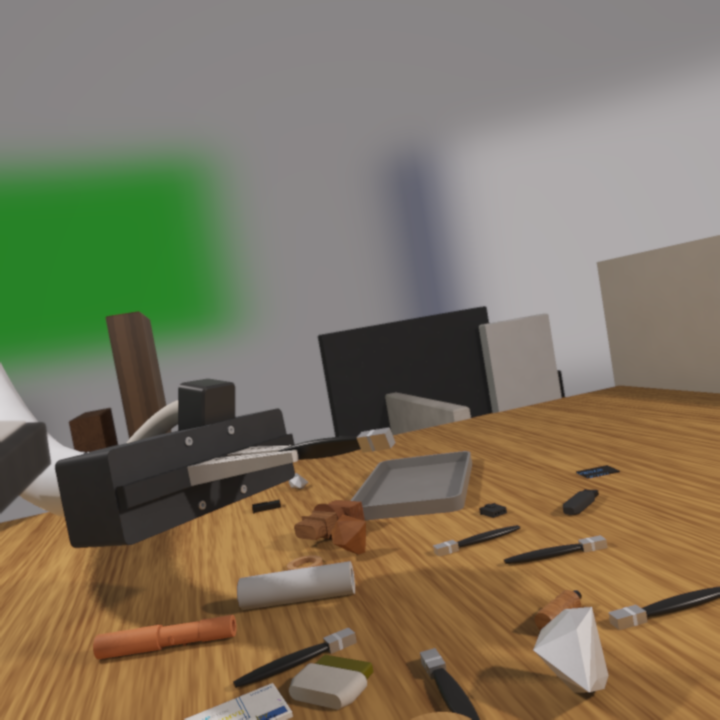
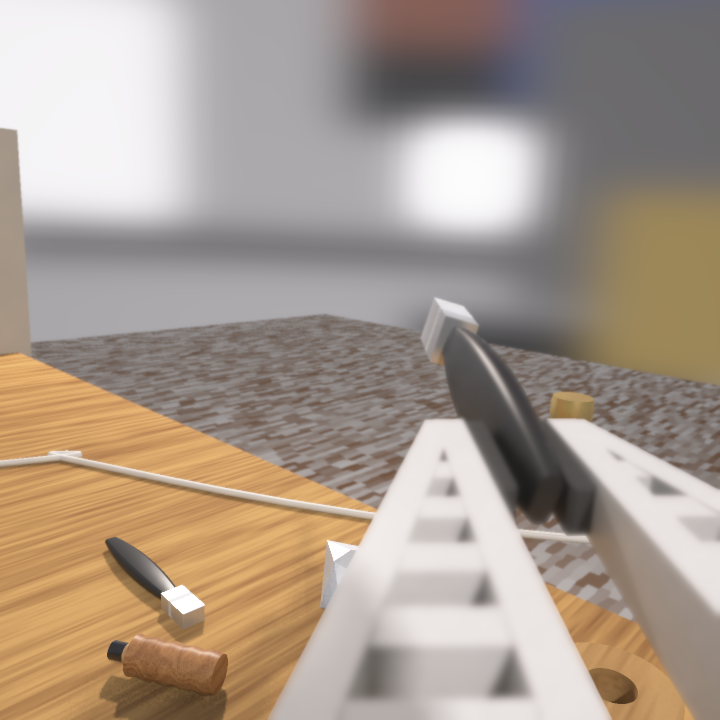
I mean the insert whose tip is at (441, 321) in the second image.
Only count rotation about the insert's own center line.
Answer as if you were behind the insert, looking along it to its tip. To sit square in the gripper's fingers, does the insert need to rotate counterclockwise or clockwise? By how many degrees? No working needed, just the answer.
17° counterclockwise

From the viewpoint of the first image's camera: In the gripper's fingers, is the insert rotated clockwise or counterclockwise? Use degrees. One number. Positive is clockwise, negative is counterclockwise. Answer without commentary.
-17

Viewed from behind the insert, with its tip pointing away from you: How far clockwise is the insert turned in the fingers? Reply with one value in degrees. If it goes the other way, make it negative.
17

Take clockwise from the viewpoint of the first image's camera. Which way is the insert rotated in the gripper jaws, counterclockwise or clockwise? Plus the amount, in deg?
17° counterclockwise

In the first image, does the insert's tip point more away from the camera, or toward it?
Toward
